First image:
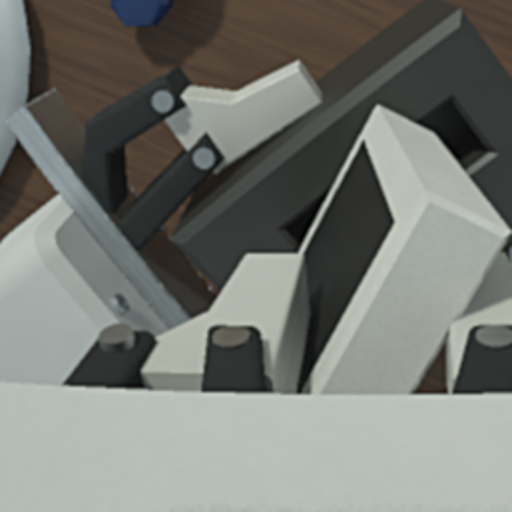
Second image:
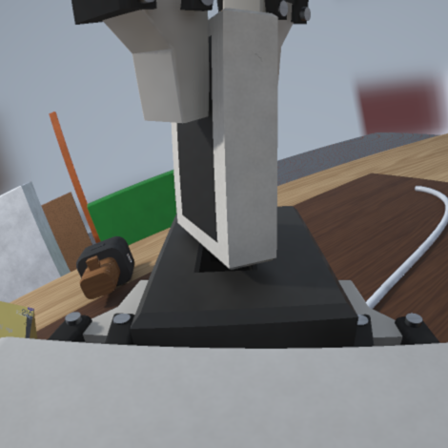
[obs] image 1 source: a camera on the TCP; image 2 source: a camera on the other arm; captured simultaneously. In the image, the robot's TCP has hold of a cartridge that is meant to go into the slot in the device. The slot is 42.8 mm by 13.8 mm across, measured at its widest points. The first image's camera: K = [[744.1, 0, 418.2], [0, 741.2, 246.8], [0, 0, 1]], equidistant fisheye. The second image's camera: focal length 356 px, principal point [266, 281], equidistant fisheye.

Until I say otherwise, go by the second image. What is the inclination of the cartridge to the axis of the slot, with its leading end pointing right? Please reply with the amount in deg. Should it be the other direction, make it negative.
-0.2
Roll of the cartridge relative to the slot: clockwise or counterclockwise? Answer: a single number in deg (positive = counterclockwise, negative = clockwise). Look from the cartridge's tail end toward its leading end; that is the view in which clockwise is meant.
23.9
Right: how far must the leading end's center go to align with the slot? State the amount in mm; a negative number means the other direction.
1.9
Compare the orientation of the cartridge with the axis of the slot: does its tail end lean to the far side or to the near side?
far side
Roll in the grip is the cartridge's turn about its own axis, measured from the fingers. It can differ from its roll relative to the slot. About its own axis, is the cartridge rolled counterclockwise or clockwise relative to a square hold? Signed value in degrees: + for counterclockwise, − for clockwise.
-29.5
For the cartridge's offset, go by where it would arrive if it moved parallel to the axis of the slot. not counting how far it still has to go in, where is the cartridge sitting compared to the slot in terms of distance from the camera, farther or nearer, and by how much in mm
nearer, 6.7 mm
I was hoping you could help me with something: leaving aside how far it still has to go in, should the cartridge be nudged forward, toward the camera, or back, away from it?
back
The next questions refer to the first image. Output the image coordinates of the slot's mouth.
[386, 191]
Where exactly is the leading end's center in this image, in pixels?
[355, 209]
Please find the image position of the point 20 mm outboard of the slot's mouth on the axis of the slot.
[395, 227]
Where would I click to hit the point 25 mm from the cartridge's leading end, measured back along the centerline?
[366, 255]
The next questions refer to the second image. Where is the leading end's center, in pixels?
[219, 240]
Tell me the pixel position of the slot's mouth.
[226, 237]
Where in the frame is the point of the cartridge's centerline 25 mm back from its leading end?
[215, 151]
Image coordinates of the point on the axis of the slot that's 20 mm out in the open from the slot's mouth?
[223, 172]
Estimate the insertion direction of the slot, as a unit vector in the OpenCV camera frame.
[0.00, 0.88, 0.48]
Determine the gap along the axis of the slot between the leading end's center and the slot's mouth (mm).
2.0
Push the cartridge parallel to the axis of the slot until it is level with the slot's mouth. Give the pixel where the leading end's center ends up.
[220, 246]
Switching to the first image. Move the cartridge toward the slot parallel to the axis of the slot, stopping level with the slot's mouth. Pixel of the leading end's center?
[355, 205]
